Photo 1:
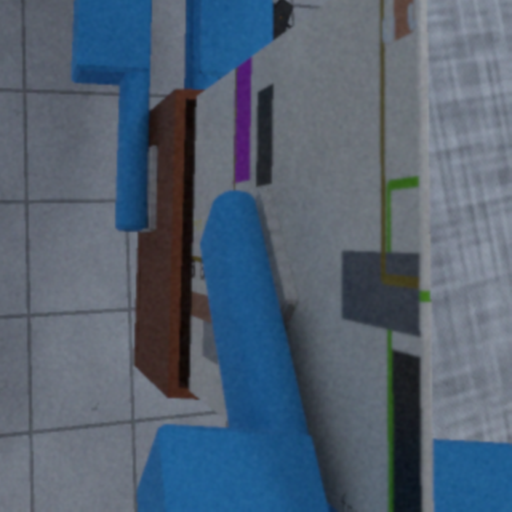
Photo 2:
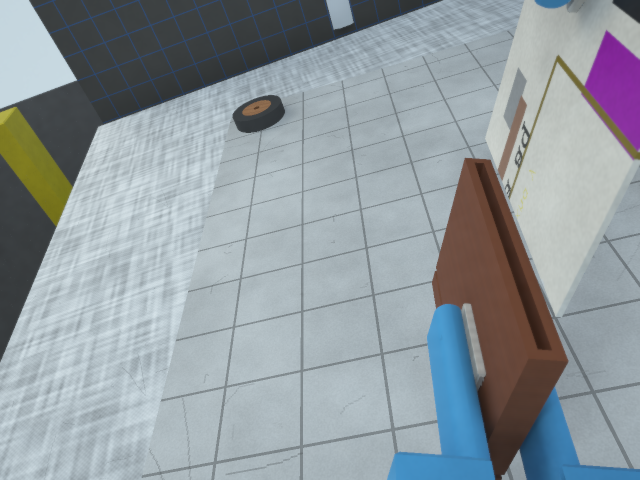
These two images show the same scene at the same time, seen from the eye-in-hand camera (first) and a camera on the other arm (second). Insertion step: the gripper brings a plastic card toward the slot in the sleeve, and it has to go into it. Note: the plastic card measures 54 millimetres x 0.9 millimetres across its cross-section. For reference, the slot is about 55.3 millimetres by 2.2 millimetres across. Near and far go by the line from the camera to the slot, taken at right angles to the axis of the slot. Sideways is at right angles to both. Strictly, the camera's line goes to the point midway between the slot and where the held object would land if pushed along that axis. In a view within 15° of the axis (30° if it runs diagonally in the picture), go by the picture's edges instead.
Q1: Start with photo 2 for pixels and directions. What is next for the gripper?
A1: It's lined up and straight, so slide it straight in.
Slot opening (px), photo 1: (187, 240)
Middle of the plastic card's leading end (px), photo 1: (195, 240)
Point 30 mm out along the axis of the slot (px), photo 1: (229, 241)
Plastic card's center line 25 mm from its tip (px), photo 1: (231, 241)
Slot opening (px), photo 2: (505, 237)
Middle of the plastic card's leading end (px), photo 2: (515, 209)
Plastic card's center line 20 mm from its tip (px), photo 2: (550, 111)
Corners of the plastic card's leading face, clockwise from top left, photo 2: (486, 142), (490, 142), (558, 311), (552, 310)
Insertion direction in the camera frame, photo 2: [-0.06, 0.77, 0.64]
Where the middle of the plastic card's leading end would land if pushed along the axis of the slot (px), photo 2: (505, 237)
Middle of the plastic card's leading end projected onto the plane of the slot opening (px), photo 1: (187, 240)
